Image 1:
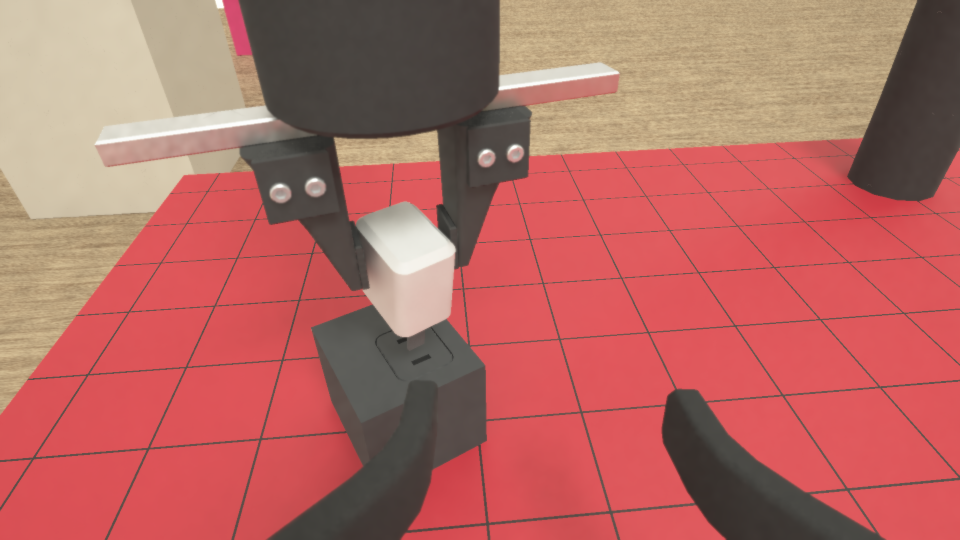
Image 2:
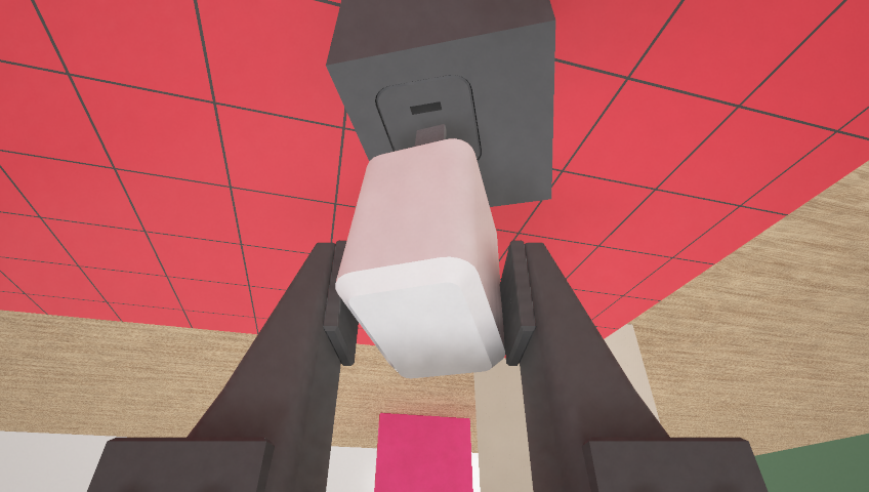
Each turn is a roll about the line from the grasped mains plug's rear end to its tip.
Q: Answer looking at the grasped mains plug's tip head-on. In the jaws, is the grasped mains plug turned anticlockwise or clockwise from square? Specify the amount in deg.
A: clockwise, 17 deg
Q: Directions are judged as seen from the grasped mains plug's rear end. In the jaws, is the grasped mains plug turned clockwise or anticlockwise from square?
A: anticlockwise
